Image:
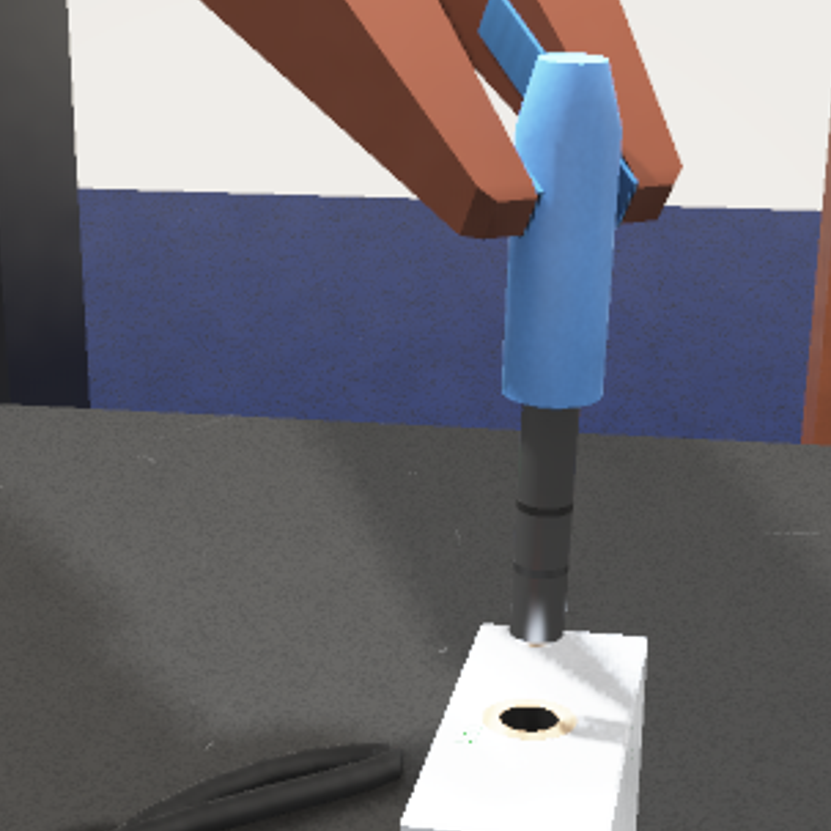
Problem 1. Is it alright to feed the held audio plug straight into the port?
Yes. It's lined up and straight, so slide it straight in.
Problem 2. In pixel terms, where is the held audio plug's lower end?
x=536, y=639
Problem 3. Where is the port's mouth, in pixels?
x=529, y=718
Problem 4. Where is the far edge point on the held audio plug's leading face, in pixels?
x=536, y=631
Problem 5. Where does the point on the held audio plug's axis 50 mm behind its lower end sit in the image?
x=563, y=210
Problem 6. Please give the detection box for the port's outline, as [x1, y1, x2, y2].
[499, 705, 559, 732]
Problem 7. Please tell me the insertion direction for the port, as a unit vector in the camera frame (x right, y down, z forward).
[0.00, 0.93, 0.37]
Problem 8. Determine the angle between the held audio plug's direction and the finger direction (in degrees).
61°
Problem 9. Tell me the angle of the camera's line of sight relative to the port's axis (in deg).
64°
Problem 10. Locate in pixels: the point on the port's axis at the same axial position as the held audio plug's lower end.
x=532, y=637
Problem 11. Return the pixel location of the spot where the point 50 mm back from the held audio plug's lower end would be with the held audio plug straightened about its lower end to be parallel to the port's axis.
x=552, y=207
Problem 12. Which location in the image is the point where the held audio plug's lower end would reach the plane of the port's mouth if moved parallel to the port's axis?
x=533, y=720
